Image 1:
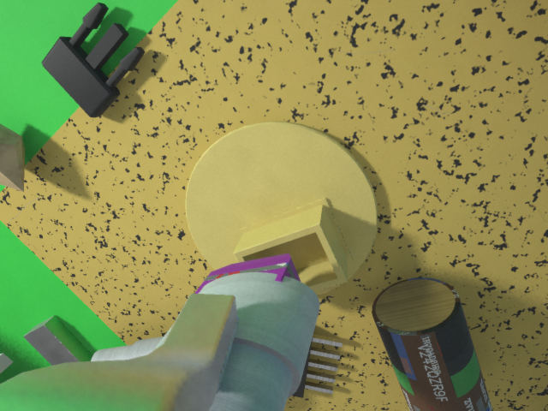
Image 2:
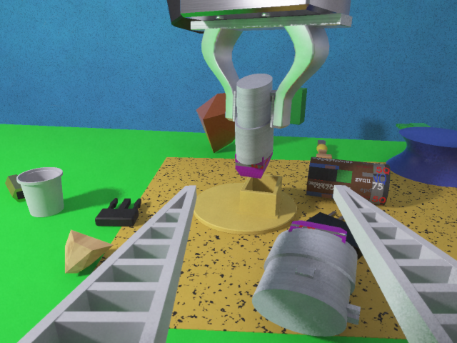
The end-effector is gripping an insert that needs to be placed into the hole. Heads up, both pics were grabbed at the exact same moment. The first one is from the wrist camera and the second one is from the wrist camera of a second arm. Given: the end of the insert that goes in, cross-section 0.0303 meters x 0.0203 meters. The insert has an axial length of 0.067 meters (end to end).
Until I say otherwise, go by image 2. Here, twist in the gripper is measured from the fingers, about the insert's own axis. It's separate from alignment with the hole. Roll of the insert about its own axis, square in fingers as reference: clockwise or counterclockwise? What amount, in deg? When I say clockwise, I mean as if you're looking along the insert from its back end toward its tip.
19° counterclockwise

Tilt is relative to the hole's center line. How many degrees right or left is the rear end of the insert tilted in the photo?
2° left.

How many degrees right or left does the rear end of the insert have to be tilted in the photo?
2° right.

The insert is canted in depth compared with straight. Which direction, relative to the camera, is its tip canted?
Away from the camera

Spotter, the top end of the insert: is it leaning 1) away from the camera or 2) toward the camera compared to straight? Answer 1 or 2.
2

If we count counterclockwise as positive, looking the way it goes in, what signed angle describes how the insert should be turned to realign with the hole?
4°

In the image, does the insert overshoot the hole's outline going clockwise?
Yes.

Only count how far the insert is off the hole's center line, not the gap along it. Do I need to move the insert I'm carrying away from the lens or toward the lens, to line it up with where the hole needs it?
I need to move it away from the lens.

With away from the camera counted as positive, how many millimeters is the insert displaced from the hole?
-3 mm
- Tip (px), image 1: (267, 276)
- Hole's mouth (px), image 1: (289, 267)
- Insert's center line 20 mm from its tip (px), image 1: (247, 316)
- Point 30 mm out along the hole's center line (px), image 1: (275, 321)
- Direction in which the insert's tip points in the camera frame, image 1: [0.29, -0.42, 0.86]
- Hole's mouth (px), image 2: (262, 183)
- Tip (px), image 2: (254, 170)
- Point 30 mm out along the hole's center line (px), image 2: (264, 145)
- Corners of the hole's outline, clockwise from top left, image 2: (252, 174), (278, 177), (272, 192), (244, 189)
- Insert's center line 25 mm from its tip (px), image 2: (254, 139)
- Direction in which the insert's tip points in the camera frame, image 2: [0.03, 0.88, 0.48]
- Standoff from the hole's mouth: 12 mm
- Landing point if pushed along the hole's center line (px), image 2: (254, 184)
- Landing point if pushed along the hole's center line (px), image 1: (273, 259)
